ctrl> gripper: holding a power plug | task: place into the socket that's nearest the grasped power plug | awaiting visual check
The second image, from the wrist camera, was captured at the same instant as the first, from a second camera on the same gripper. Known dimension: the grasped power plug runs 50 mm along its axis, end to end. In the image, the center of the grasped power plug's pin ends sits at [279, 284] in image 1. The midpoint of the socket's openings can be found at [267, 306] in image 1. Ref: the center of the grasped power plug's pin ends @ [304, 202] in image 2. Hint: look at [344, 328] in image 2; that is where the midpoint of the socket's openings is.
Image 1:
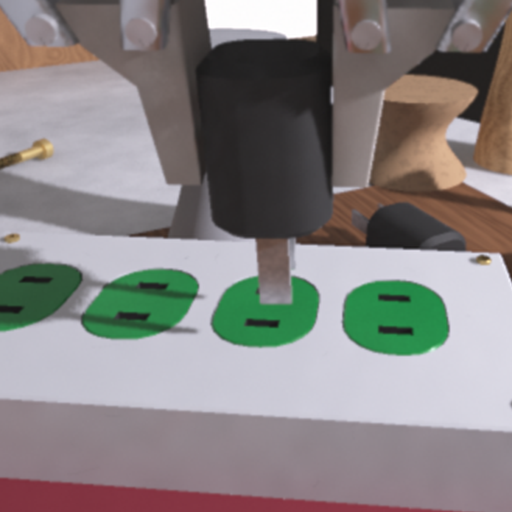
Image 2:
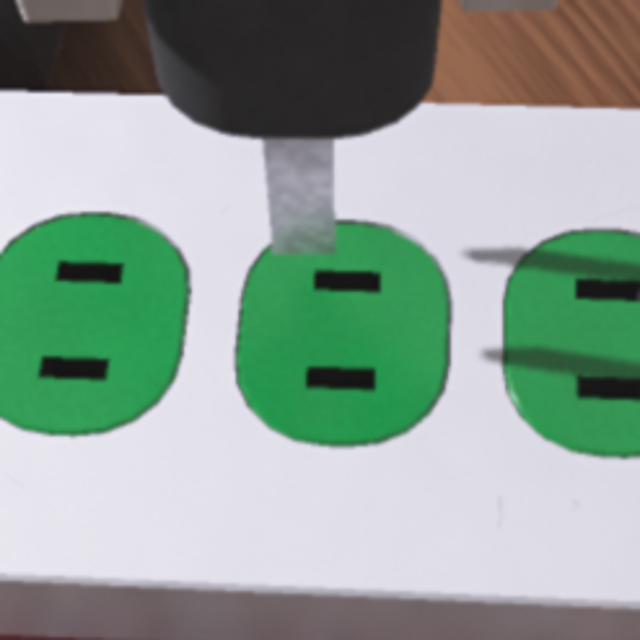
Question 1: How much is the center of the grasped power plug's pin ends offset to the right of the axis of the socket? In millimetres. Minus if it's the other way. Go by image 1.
2.8
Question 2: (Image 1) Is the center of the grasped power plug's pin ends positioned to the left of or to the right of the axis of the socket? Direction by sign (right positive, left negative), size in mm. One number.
2.8
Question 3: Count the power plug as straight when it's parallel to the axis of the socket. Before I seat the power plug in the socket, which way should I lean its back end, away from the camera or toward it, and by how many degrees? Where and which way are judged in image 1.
Away from the camera, by 3 degrees.
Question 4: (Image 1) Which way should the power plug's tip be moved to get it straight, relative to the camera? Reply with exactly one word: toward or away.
toward
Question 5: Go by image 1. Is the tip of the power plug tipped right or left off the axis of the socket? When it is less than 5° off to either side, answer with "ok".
ok
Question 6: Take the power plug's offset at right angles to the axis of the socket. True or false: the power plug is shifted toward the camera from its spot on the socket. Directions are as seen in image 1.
True
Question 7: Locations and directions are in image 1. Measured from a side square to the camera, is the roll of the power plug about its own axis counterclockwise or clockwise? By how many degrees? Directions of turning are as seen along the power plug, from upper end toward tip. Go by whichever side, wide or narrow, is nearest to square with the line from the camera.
clockwise, 7°
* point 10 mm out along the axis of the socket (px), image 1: [265, 268]
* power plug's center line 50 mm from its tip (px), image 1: [264, 50]
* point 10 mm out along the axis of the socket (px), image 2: [341, 270]
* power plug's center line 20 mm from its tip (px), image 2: [296, 22]
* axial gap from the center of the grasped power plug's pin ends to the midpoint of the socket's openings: 10.8 mm
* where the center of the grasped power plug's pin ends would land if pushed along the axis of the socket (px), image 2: [310, 270]
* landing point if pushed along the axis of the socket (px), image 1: [280, 327]
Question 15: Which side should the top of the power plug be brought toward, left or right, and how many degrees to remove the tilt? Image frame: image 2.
Left, 2°
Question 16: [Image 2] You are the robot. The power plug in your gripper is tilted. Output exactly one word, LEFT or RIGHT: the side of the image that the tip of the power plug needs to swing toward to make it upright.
RIGHT
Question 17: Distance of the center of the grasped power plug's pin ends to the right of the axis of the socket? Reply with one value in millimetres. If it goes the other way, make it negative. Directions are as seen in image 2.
-3.3
